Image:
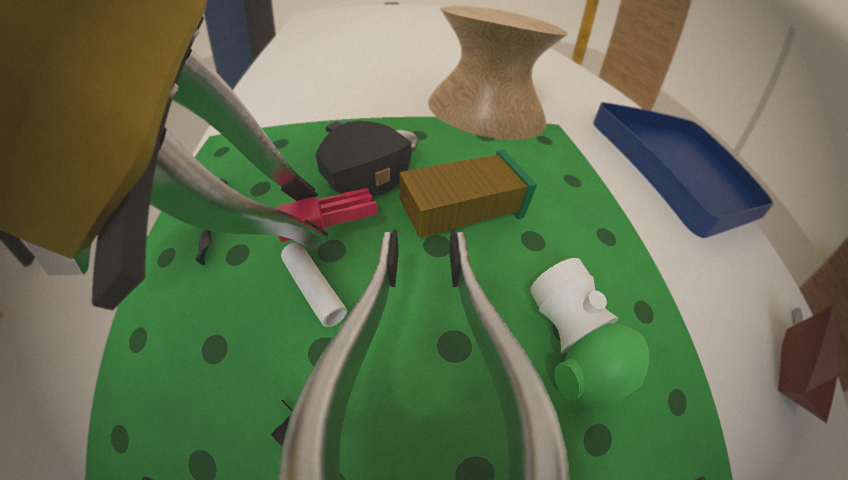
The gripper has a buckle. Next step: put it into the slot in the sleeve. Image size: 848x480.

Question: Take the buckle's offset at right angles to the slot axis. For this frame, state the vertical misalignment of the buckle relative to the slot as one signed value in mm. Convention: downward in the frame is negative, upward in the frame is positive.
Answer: +6.1 mm
